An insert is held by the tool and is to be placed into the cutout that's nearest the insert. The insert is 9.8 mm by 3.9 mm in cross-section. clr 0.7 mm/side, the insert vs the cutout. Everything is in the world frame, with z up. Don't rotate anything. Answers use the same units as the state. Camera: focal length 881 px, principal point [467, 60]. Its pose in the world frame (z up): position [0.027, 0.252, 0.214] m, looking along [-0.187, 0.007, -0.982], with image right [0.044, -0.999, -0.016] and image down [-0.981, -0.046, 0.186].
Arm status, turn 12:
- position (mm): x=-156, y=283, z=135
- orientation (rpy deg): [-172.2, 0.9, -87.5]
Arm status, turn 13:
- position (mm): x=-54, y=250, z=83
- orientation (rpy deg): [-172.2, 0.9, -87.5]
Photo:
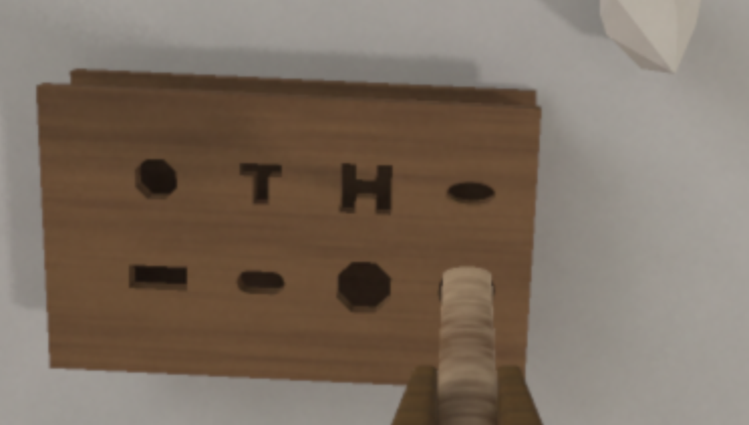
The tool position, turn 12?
x=-156, y=283, z=135
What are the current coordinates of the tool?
x=-54, y=250, z=83
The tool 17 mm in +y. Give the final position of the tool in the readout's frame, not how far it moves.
x=-54, y=267, z=83
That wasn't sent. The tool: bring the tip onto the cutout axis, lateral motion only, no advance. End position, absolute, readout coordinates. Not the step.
x=-46, y=250, z=83
